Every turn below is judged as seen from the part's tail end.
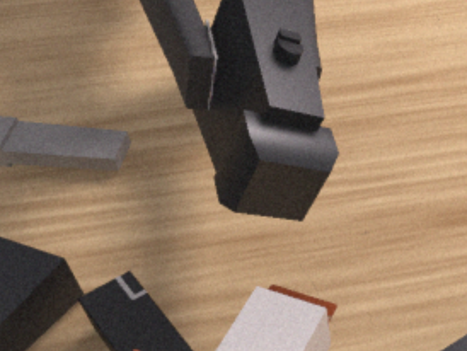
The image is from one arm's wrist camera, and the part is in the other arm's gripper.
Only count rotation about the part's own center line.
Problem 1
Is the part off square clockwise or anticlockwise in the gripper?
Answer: anticlockwise

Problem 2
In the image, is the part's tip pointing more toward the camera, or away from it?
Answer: toward
